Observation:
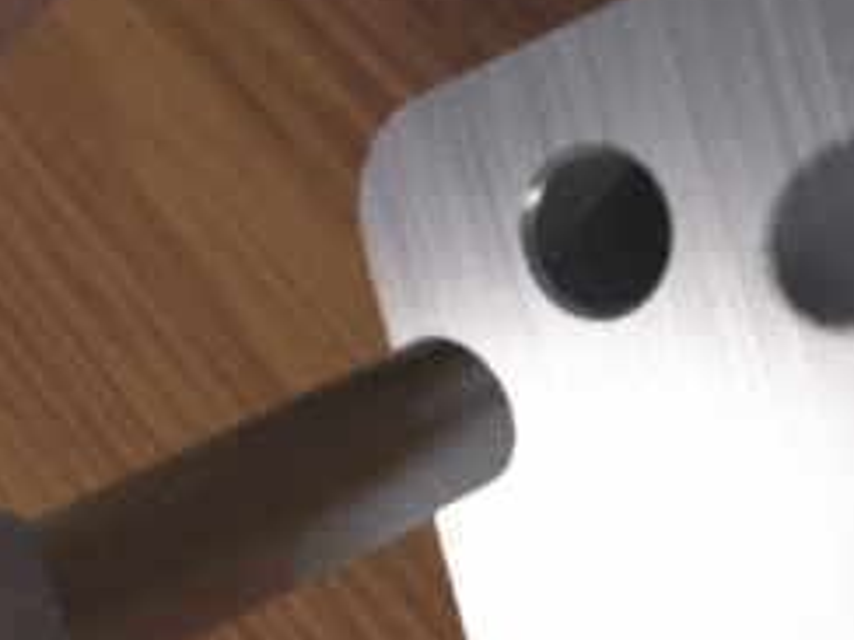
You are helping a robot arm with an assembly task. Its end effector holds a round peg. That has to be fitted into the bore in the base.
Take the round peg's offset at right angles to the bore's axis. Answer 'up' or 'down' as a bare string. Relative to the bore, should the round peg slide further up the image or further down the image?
up
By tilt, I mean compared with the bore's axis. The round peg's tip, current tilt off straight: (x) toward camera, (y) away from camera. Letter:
x
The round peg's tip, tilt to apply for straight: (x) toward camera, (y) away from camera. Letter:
y
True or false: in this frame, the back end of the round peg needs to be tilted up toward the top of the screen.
True
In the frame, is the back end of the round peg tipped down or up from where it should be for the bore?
down
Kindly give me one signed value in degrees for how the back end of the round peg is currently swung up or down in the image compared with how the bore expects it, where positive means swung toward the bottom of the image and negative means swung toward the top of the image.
+8°
